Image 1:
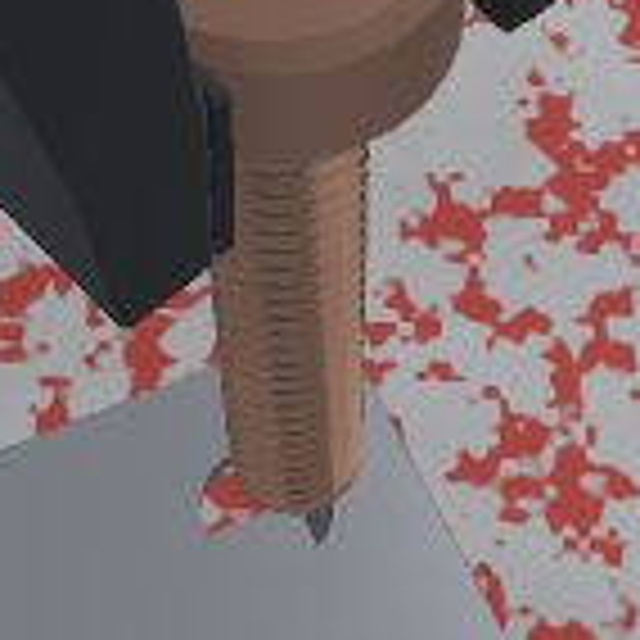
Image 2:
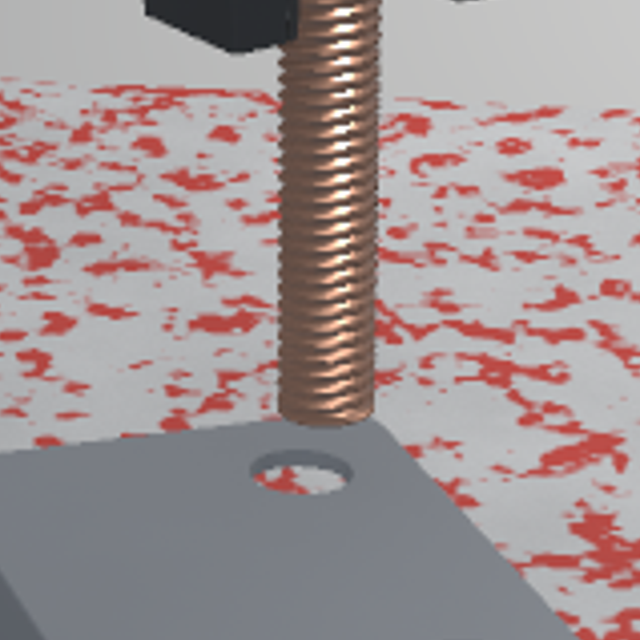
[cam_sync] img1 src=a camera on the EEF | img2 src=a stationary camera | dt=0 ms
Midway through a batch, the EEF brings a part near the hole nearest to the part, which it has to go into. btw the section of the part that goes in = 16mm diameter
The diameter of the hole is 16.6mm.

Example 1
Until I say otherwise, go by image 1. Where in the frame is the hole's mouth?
(267, 506)
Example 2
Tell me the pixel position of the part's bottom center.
(295, 458)
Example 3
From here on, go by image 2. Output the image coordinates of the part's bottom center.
(325, 411)
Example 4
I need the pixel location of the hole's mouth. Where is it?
(301, 471)
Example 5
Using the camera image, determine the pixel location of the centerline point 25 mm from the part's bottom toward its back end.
(327, 259)
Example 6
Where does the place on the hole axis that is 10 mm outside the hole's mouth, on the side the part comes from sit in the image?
(304, 413)
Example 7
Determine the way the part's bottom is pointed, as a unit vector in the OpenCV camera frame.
[0.05, 0.89, 0.45]
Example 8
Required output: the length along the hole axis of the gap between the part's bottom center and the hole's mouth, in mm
10
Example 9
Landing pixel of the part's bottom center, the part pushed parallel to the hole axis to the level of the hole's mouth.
(322, 469)
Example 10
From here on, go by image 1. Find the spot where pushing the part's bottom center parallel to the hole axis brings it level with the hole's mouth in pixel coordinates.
(293, 496)
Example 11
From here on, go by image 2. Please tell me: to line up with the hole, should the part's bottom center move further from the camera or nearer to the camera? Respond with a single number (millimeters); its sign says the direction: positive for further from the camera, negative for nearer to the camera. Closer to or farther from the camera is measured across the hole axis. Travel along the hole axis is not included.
-1
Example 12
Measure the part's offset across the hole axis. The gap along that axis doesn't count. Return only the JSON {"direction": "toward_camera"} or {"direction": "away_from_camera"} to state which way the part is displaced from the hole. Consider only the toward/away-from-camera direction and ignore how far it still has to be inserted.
{"direction": "away_from_camera"}
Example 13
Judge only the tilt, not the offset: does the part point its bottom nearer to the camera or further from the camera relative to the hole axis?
Nearer
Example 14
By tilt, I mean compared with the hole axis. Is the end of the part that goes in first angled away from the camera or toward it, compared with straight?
toward
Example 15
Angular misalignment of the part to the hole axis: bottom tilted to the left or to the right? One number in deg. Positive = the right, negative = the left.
2
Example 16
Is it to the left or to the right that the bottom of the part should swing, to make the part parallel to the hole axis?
Left
